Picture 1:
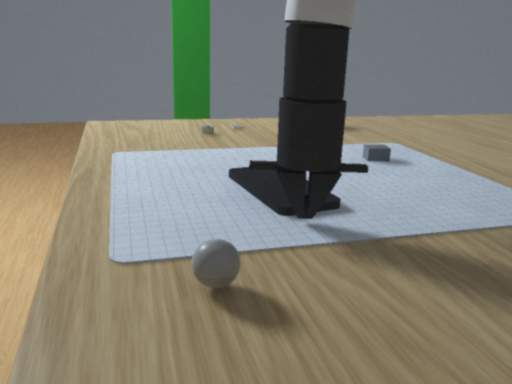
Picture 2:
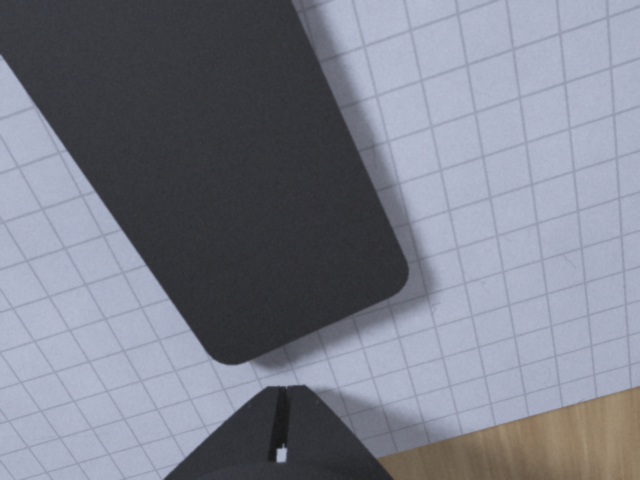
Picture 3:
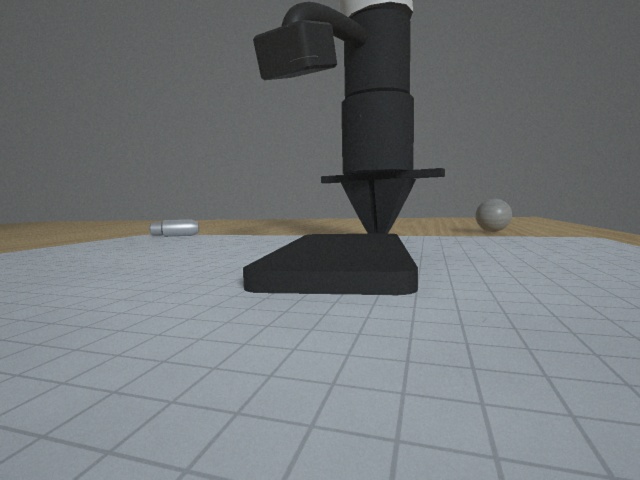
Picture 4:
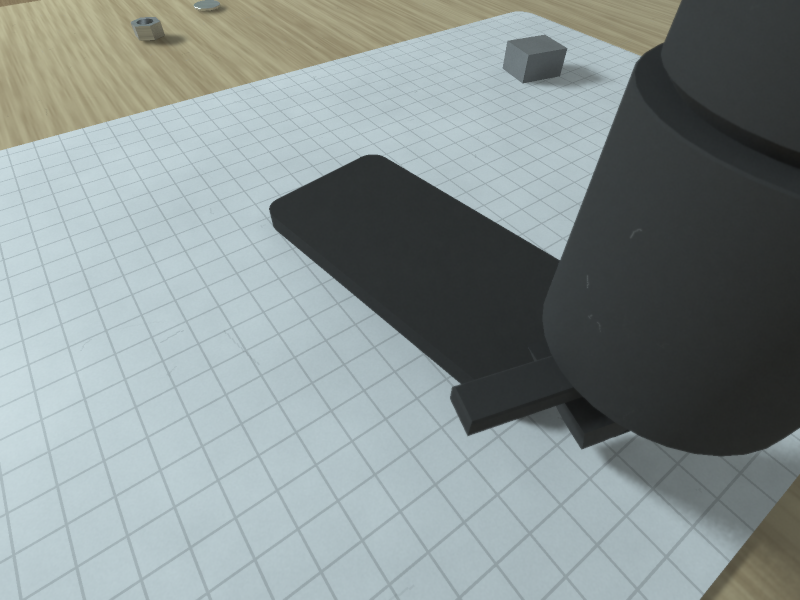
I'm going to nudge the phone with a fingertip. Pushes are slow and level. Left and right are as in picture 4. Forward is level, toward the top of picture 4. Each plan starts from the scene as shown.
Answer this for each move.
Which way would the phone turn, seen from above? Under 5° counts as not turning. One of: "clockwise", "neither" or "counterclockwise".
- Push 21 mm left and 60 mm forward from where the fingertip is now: counterclockwise
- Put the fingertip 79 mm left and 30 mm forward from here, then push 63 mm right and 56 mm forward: counterclockwise
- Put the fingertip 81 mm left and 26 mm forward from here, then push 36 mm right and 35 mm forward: counterclockwise
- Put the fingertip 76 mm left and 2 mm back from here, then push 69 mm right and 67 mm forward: counterclockwise
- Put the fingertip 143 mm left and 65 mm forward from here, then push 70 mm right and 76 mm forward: clockwise
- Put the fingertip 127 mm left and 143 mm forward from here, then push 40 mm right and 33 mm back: neither
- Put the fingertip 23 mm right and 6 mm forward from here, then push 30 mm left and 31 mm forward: neither
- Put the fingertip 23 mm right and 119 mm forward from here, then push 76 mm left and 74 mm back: clockwise
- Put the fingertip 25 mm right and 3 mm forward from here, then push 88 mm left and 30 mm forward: clockwise
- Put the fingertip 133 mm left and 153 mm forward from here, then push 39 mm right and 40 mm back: neither
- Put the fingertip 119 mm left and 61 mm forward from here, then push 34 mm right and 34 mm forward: clockwise
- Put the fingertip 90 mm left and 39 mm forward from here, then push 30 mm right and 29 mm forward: neither
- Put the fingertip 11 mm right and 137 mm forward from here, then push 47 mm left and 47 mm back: neither
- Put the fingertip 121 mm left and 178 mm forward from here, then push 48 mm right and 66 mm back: neither
